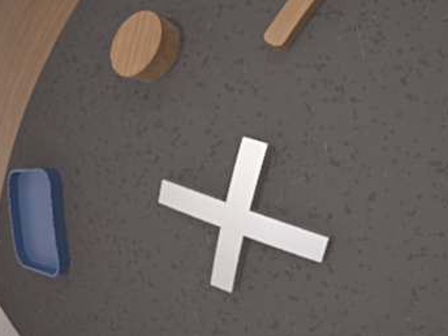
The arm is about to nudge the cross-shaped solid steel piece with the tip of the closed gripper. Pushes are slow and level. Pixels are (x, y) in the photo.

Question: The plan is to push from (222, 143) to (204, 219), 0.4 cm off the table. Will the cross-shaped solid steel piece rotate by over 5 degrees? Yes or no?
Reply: Yes

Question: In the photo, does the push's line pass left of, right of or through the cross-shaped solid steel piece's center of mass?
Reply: Left of it

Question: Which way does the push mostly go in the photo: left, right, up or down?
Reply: down
